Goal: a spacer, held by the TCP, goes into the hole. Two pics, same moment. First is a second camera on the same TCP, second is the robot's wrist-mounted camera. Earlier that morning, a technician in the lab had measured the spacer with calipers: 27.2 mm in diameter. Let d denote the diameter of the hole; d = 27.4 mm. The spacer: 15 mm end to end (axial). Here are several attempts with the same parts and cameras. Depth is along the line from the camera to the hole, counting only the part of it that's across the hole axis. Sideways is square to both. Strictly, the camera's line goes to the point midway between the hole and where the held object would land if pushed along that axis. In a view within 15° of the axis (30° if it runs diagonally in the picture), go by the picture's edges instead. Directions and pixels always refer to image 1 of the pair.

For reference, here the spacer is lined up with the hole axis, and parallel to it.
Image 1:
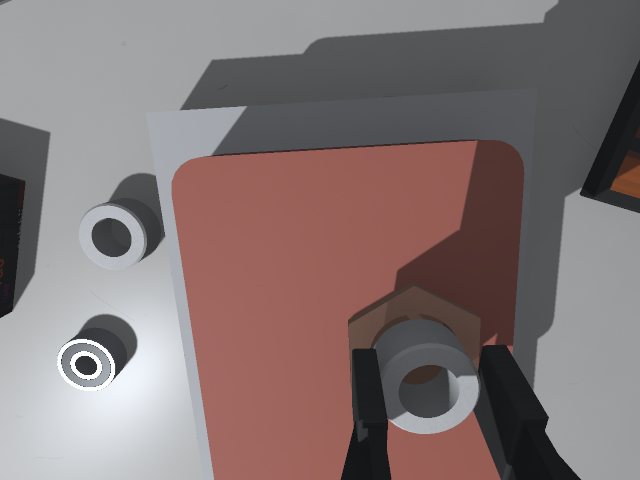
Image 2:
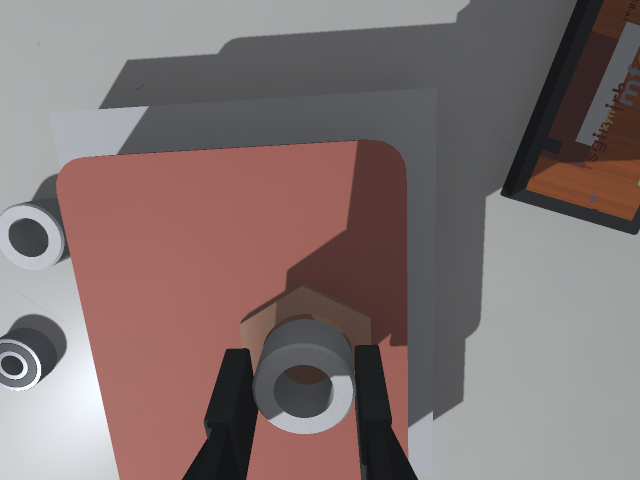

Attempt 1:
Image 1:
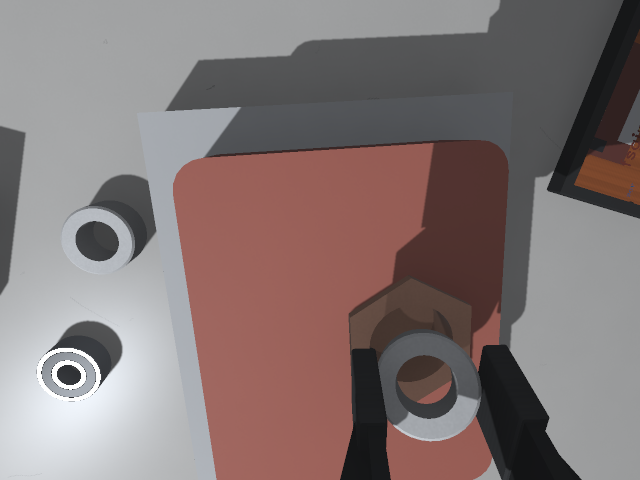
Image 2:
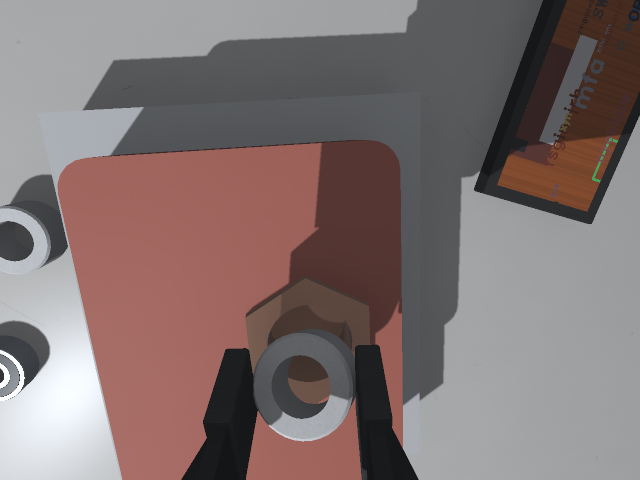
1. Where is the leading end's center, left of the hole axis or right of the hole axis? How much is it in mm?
Left, 1.8 mm
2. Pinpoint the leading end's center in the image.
[423, 375]
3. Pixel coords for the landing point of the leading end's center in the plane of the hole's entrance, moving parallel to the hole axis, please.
[411, 354]
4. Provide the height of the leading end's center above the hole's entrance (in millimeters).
11.8 mm

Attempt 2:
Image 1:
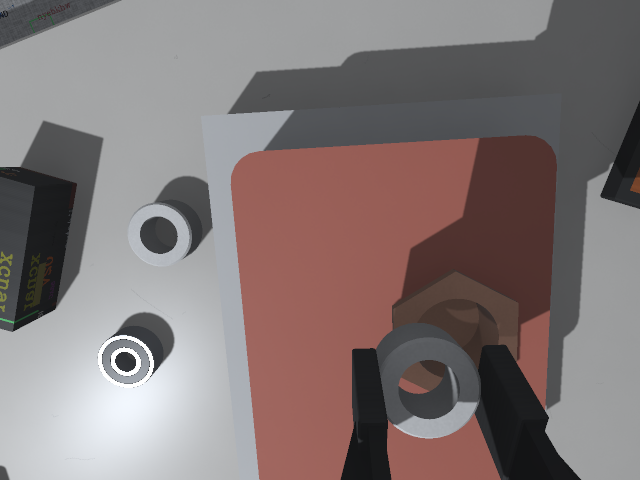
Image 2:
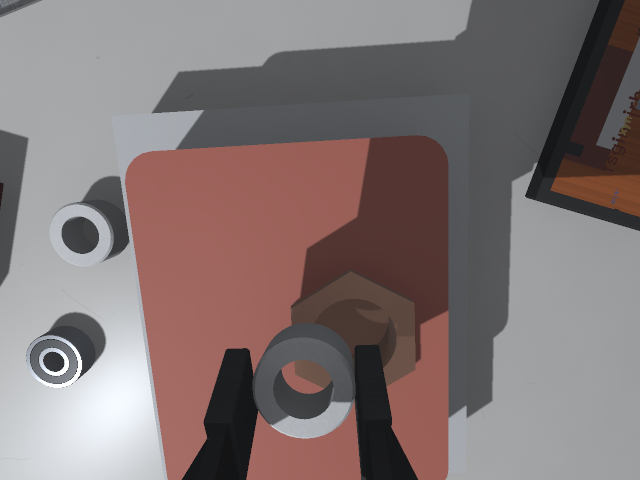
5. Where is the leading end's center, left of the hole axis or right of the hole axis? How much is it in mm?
Left, 14.3 mm
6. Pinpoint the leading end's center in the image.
[417, 367]
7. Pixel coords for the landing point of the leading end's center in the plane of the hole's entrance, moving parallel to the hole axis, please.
[410, 351]
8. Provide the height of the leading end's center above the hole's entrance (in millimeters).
10.5 mm

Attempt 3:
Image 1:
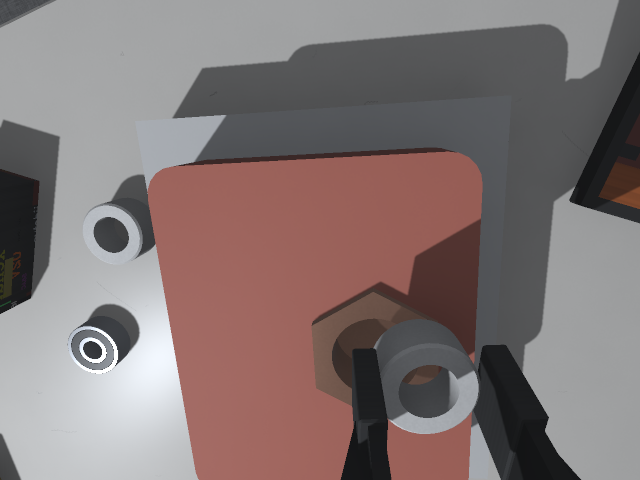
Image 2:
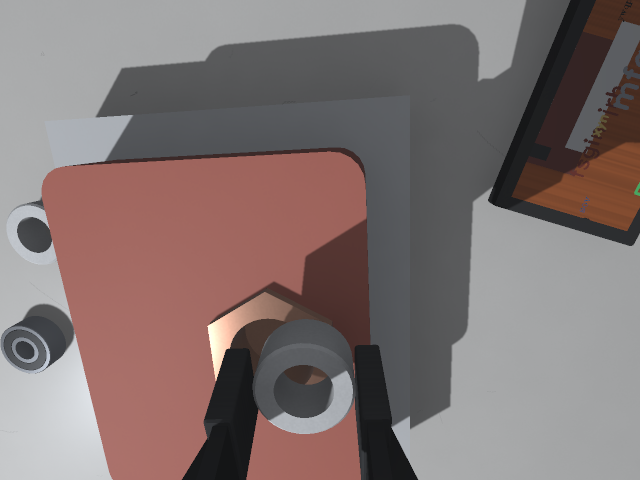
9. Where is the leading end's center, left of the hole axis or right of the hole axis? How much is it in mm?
Right, 12.4 mm
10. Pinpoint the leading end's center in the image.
[416, 361]
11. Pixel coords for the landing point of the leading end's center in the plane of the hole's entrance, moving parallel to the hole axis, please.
[414, 350]
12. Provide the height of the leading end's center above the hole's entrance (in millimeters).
5.7 mm

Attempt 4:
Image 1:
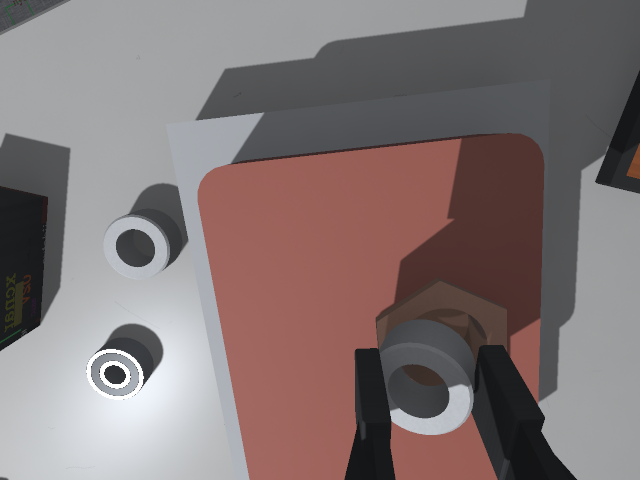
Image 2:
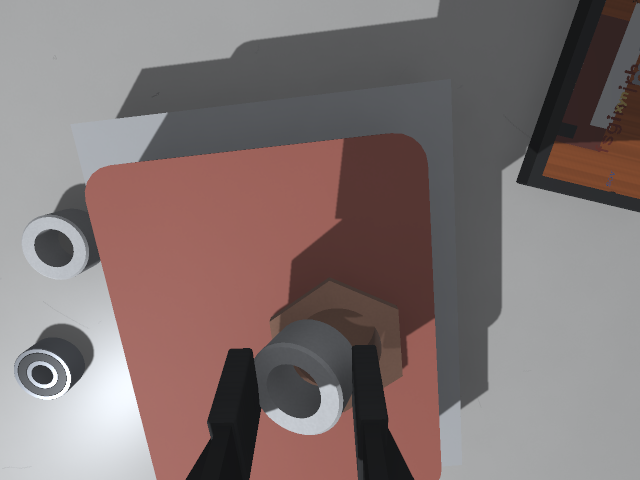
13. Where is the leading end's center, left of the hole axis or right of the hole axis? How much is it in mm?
Left, 6.2 mm
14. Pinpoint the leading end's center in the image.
[426, 362]
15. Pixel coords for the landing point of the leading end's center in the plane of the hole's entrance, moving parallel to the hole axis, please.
[421, 351]
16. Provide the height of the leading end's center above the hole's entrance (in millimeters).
6.0 mm

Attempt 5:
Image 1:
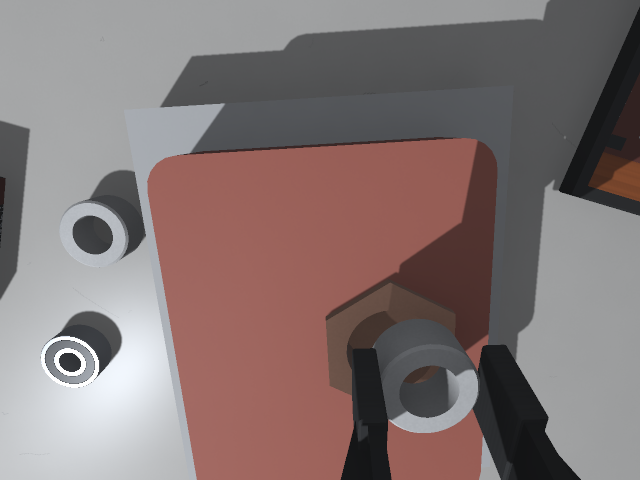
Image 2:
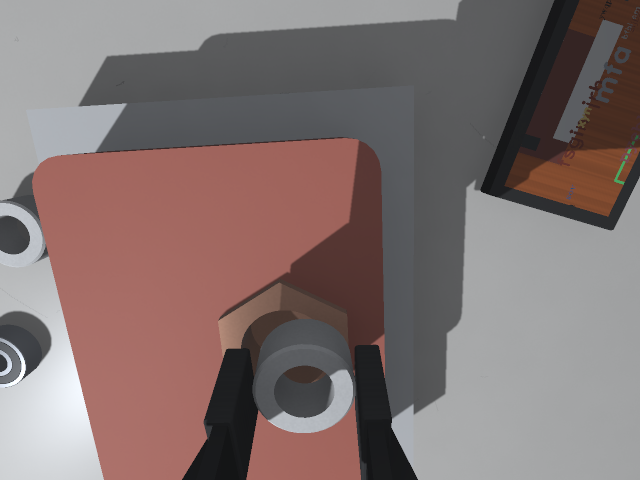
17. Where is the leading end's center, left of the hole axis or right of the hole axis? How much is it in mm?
Right, 5.9 mm
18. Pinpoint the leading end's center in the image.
[415, 360]
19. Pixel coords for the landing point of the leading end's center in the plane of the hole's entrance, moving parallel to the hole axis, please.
[411, 351]
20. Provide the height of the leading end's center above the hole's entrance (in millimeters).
5.1 mm
